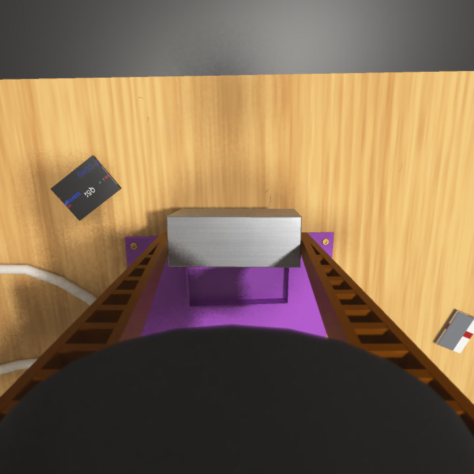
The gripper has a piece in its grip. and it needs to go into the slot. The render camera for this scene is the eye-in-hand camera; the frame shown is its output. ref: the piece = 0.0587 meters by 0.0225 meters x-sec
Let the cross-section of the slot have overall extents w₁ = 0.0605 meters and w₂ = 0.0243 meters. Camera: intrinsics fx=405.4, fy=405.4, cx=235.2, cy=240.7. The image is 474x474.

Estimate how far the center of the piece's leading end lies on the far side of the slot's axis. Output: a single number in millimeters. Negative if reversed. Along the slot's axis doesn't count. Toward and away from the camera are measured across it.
-41
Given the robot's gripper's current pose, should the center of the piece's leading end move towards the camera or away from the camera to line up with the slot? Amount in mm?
Away, 41 mm
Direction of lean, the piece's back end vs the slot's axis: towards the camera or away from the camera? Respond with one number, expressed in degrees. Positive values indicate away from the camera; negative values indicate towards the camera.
-9
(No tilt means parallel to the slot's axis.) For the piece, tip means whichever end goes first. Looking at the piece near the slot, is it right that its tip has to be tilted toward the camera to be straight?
Yes
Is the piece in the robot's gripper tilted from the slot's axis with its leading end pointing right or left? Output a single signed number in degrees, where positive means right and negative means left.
5
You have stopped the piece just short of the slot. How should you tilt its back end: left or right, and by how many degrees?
Right, 5°
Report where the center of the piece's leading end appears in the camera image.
[237, 229]
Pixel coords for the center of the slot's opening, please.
[238, 286]
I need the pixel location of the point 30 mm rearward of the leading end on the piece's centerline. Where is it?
[234, 239]
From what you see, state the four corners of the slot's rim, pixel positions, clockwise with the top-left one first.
[187, 269], [289, 266], [287, 303], [189, 306]
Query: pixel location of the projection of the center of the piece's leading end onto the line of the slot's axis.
[241, 300]
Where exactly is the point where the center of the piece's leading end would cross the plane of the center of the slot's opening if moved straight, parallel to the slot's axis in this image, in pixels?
[235, 220]
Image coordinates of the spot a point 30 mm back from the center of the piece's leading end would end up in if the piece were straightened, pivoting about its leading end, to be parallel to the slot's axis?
[242, 247]
